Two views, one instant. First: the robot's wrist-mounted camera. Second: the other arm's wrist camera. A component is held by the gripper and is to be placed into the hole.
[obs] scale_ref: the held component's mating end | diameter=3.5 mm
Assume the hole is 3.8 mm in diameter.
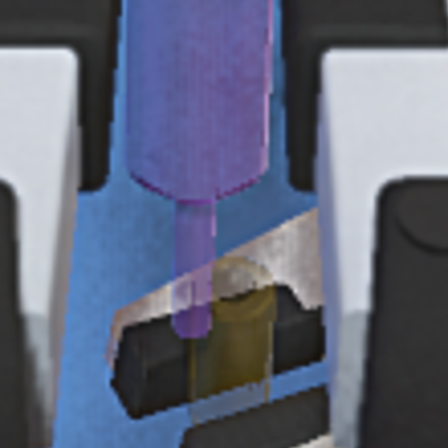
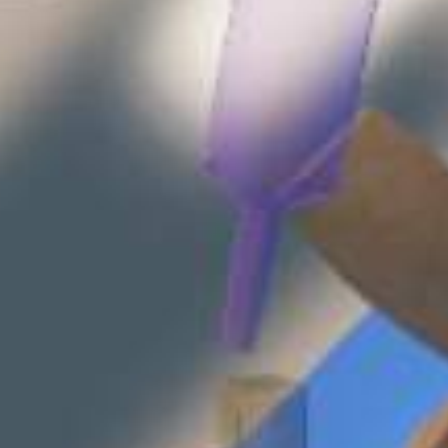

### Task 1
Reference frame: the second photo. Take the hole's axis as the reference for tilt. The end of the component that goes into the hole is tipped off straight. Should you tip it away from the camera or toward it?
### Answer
toward

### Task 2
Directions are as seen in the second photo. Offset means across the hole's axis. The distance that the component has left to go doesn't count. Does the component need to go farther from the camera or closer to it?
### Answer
Closer to the camera, by 6.3 mm.

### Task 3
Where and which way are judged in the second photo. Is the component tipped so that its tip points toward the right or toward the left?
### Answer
Its tip points toward the left.

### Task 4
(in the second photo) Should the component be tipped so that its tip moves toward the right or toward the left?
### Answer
Its tip should move toward the right.
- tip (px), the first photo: [191, 327]
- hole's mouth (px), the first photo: [233, 285]
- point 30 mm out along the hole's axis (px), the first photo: [242, 7]
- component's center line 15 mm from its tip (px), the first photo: [195, 165]
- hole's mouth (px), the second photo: [262, 385]
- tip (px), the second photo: [239, 346]
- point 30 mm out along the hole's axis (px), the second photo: [270, 1]
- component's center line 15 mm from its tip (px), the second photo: [269, 176]
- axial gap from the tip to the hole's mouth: 1.5 mm
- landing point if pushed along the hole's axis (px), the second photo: [239, 362]
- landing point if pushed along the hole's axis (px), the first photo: [191, 339]
